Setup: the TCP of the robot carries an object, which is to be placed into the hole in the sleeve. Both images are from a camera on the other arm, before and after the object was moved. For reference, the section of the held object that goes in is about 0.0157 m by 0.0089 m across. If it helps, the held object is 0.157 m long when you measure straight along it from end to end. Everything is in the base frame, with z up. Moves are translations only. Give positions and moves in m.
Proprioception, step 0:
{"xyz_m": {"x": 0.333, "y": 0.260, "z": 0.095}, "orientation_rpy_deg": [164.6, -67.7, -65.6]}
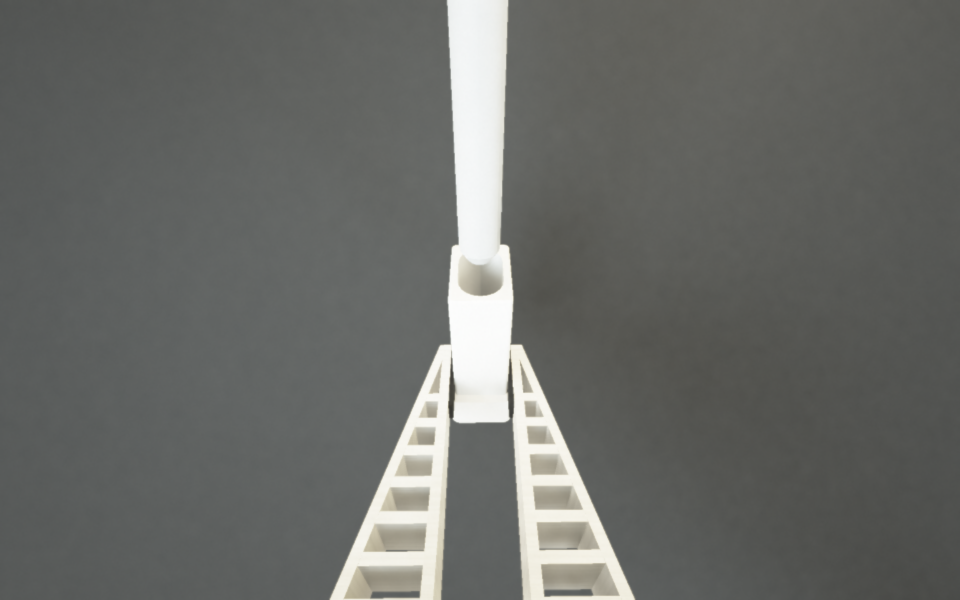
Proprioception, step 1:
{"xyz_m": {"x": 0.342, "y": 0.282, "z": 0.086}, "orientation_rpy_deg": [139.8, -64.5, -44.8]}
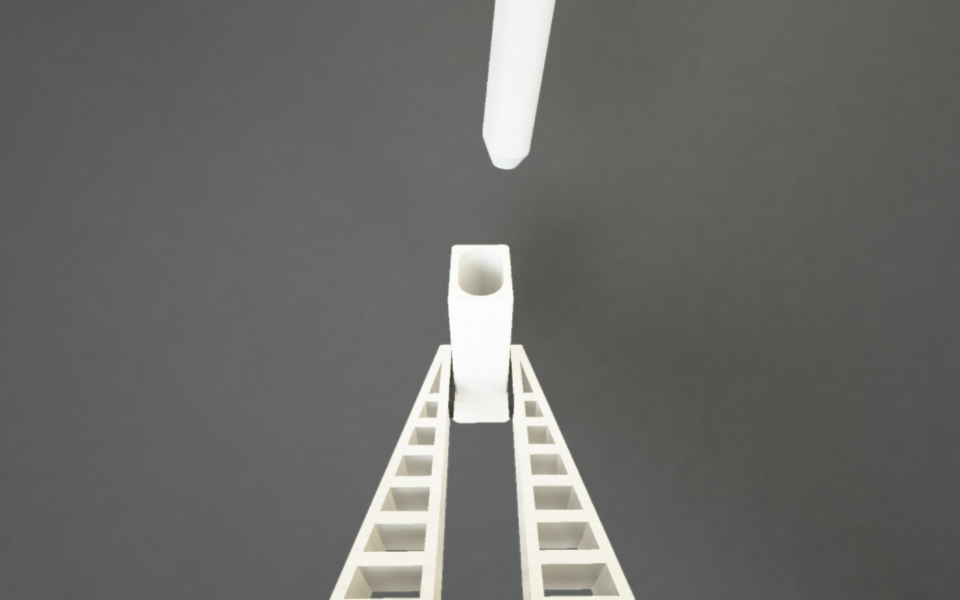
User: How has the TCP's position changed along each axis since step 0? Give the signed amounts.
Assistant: {"x": 0.009, "y": 0.022, "z": -0.009}
